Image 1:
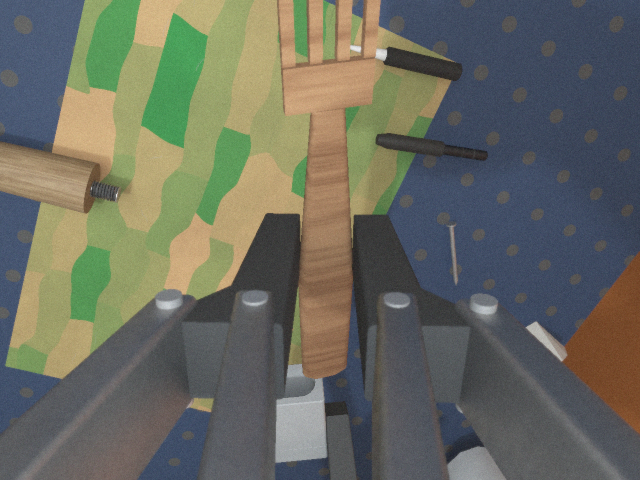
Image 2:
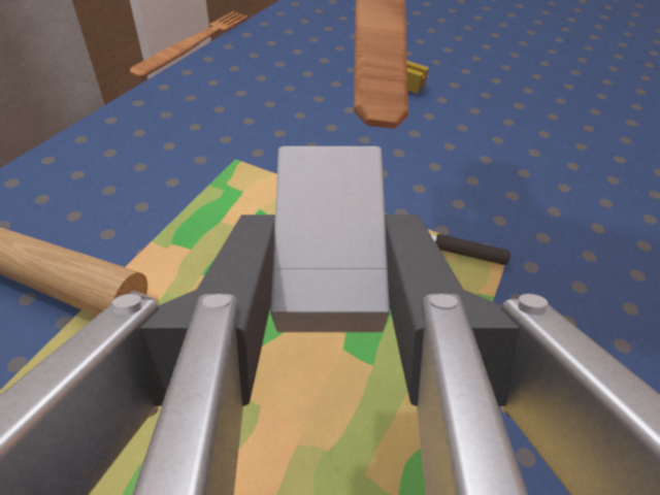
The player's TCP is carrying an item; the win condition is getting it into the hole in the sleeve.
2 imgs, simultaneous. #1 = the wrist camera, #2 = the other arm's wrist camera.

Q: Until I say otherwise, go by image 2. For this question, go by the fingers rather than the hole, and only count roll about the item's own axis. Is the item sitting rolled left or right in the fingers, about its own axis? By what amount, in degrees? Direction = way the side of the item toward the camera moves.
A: right, 15.6°
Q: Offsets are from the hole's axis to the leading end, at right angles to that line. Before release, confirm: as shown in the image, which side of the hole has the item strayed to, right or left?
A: Right
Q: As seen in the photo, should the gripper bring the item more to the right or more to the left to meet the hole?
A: It should bring it more to the left.
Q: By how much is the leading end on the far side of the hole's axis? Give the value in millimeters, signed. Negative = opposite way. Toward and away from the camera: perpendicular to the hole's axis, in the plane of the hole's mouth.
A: -3
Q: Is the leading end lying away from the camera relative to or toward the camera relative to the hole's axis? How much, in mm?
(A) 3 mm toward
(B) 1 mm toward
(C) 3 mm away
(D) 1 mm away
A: A
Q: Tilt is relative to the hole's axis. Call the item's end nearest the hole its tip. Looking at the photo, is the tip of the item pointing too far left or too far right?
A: It's pointing too far left.
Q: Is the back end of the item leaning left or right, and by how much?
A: Right, 2.0°
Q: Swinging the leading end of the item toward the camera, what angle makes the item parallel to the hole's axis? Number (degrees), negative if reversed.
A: 3.7
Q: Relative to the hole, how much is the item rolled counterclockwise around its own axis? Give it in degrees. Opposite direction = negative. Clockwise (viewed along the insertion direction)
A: 9.6
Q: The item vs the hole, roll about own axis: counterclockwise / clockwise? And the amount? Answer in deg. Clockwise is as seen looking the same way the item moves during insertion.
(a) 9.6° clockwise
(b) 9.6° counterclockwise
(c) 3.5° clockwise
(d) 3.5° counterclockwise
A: b
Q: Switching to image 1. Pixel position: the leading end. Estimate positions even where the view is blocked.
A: [324, 372]
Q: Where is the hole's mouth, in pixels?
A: [286, 384]
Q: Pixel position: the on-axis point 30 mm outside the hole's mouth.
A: [279, 336]
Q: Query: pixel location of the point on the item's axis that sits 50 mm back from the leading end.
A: [325, 286]
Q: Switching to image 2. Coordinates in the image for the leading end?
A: [381, 124]
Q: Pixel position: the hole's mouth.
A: [330, 164]
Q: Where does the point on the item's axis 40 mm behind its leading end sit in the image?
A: [380, 17]
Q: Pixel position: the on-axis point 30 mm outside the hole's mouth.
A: [330, 83]
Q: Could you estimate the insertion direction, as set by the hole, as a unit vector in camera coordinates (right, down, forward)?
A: [0.00, 0.91, -0.42]
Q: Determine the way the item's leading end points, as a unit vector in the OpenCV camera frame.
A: [-0.03, 0.93, -0.36]
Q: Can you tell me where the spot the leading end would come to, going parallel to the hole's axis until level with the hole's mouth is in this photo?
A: [382, 156]
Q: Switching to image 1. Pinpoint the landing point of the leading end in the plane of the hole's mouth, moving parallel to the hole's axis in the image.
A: [325, 389]
